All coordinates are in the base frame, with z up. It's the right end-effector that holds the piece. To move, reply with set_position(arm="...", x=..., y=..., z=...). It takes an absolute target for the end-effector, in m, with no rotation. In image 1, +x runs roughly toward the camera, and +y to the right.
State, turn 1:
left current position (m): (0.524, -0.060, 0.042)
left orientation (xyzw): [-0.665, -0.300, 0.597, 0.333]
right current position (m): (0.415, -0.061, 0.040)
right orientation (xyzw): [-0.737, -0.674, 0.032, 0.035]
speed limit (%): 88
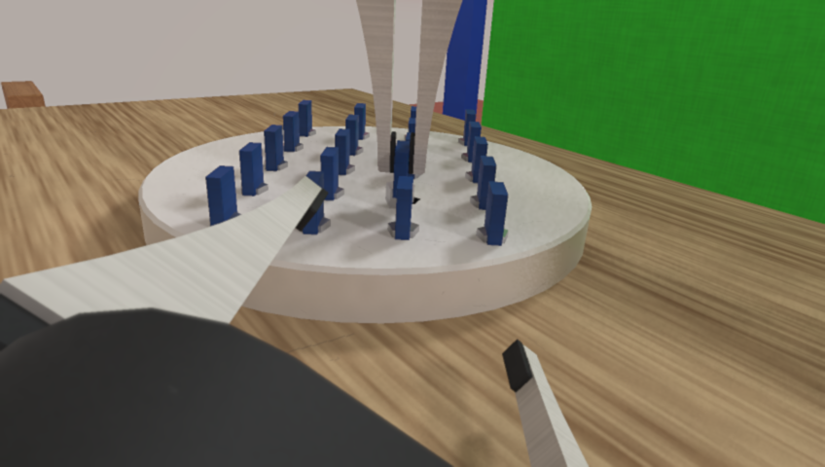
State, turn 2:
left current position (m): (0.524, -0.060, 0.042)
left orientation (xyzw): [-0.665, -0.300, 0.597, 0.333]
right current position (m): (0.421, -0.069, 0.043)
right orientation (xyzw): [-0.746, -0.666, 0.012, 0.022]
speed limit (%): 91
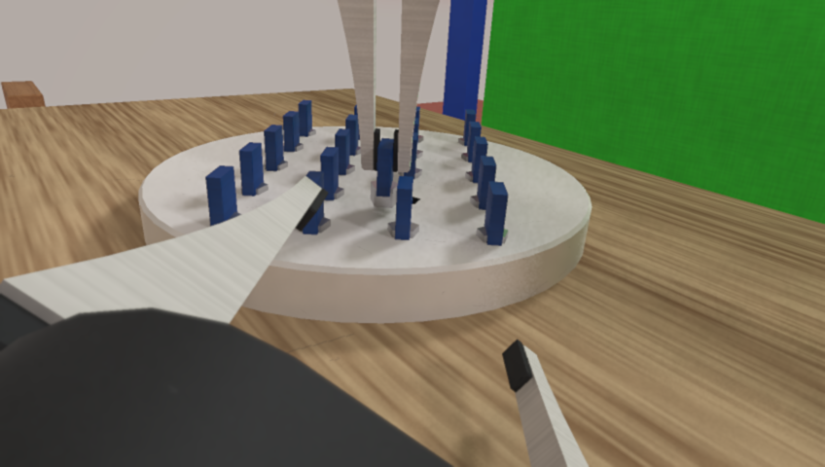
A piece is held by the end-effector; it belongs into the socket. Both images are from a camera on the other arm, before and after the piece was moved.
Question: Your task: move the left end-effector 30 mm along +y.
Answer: set_position(arm="left", x=0.524, y=-0.030, z=0.042)
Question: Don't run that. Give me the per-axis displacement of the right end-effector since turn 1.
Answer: (0.006, -0.008, 0.003)
